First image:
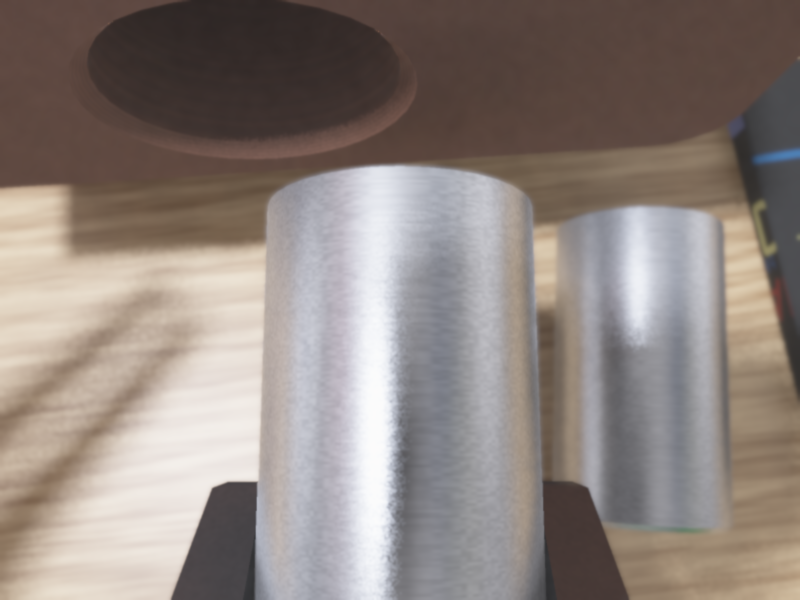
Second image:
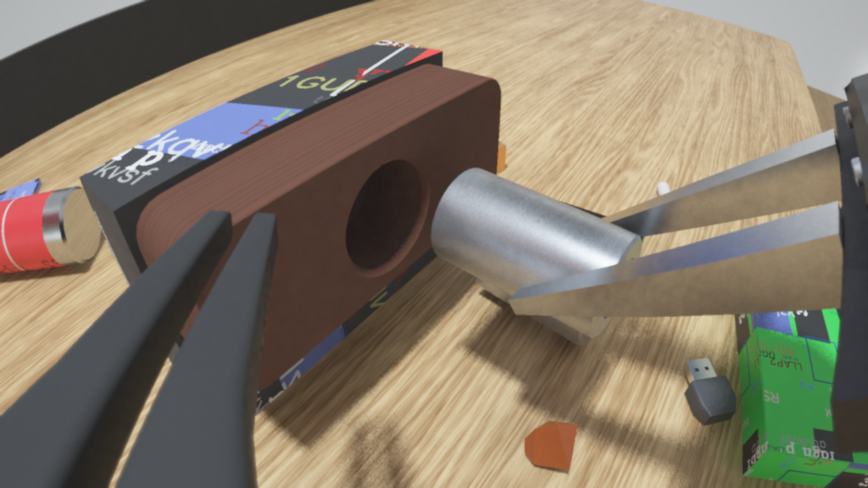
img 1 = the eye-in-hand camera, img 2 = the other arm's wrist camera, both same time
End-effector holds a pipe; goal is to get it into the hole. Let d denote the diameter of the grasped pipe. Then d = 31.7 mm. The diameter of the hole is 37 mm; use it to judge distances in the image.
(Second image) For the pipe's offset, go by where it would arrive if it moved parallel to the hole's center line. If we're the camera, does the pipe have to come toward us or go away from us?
toward us
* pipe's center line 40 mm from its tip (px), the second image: [571, 265]
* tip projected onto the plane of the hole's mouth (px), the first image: [391, 94]
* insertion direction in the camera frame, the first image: [-0.07, -0.98, 0.19]
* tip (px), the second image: [462, 214]
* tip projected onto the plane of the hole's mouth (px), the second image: [424, 198]
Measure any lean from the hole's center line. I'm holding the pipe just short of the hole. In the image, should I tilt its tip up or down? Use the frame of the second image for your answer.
Down
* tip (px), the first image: [400, 213]
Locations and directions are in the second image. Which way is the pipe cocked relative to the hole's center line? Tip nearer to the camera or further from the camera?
further
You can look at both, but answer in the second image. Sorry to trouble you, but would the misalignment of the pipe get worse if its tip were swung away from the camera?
Yes
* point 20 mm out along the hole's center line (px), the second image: [443, 240]
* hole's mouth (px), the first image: [250, 95]
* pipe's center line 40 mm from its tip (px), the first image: [400, 559]
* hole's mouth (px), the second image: [391, 217]
